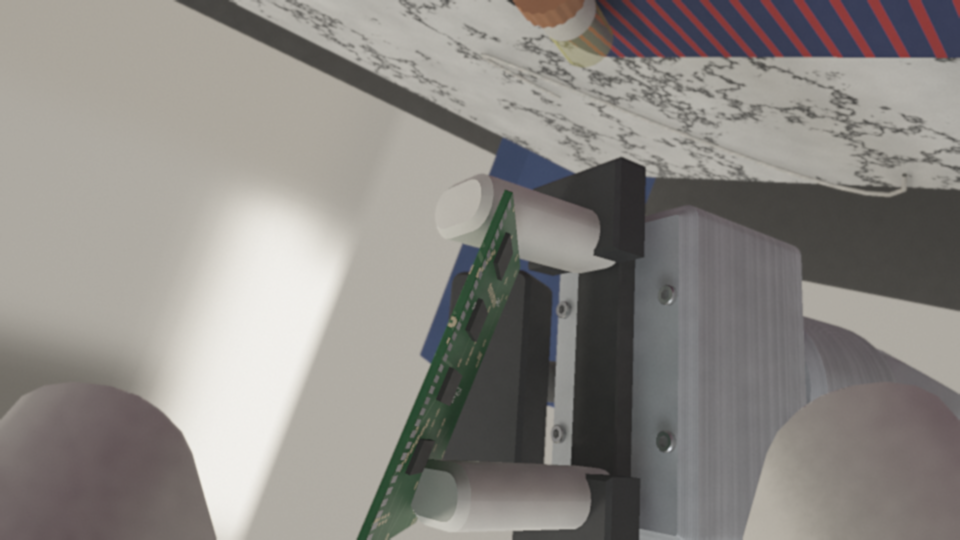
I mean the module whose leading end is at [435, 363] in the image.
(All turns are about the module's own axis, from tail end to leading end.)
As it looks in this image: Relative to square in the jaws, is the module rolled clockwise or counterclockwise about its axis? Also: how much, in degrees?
Clockwise, 18 degrees
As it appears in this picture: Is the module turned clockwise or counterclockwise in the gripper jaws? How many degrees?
Clockwise, 18 degrees
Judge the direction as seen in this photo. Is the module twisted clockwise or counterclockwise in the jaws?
Clockwise
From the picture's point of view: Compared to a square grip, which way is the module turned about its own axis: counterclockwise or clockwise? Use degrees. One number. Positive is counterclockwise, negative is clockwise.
-18
